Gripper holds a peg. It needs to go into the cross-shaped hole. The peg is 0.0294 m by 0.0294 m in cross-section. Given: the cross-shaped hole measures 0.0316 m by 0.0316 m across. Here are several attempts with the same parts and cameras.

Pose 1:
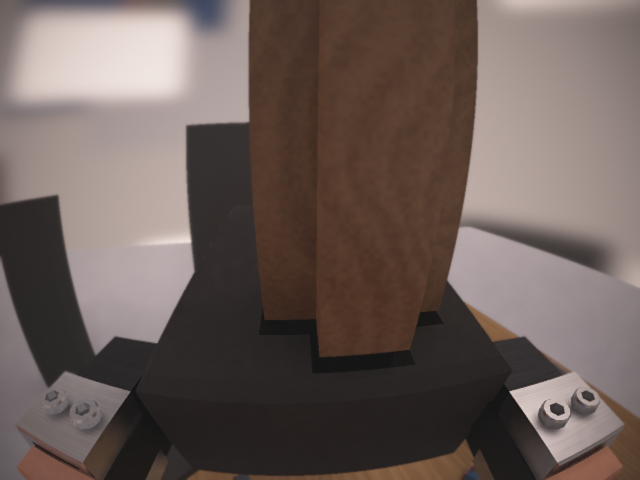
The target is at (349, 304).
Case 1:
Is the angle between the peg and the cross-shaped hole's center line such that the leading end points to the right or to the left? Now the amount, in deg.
0.0 deg
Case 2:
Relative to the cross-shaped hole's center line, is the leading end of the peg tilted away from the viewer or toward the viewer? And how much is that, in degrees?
0.0 deg
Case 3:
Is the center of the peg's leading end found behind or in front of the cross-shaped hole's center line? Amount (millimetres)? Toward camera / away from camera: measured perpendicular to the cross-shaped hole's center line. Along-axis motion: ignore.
0 mm

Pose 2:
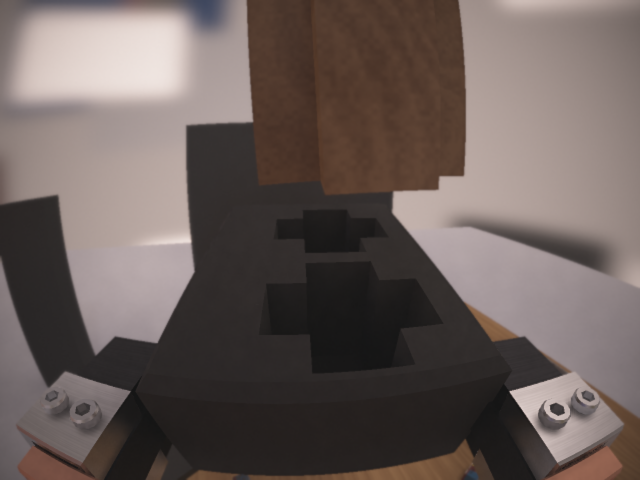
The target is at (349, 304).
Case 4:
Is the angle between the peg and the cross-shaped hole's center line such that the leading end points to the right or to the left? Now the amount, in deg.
right, 4.1 deg
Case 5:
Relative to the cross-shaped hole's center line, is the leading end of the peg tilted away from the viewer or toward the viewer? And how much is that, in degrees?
toward, 2.1 deg
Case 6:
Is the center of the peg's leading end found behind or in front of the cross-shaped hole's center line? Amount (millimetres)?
behind, 2 mm

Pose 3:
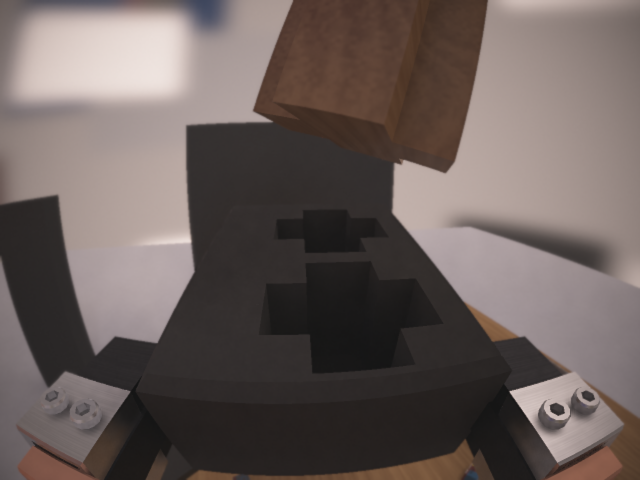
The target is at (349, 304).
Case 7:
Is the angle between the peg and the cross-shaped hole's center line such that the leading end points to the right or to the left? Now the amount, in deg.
left, 14.1 deg
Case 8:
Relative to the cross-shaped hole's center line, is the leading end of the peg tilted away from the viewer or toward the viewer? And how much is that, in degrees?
toward, 14.4 deg
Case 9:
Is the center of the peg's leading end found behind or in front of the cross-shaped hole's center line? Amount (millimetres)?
behind, 2 mm

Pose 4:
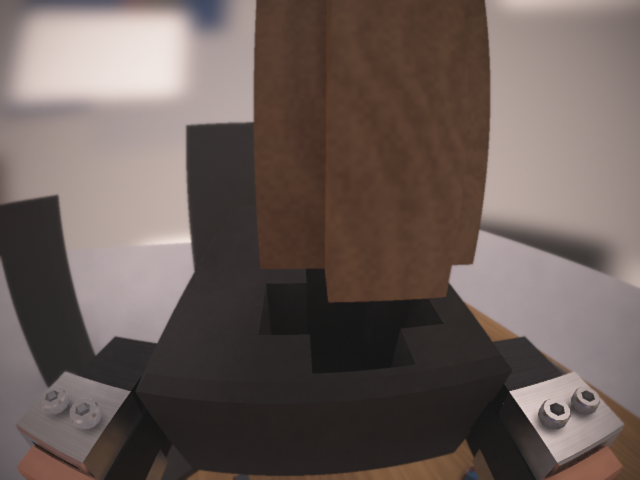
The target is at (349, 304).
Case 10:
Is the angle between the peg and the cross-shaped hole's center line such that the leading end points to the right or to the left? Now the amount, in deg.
right, 1.3 deg
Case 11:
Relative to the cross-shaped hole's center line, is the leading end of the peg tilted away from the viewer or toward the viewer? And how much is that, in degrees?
toward, 5.6 deg
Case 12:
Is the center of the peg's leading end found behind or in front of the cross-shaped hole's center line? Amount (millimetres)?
in front, 4 mm

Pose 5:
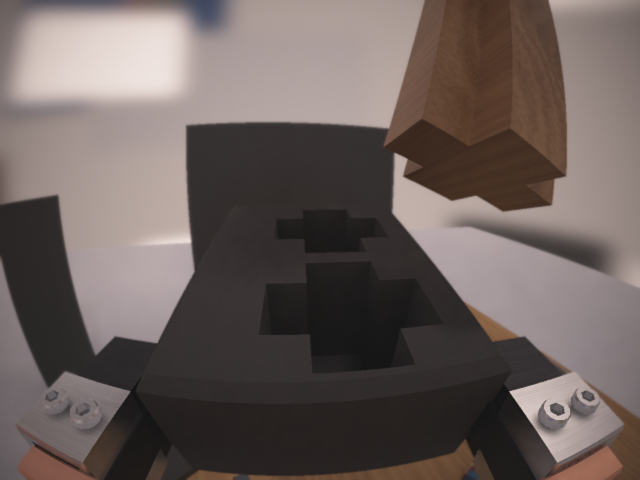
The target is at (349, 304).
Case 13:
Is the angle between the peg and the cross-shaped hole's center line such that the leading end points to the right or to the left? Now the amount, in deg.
left, 7.8 deg
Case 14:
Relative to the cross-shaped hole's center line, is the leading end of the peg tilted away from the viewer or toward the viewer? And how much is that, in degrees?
toward, 33.8 deg
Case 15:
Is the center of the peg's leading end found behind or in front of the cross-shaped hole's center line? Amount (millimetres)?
behind, 8 mm
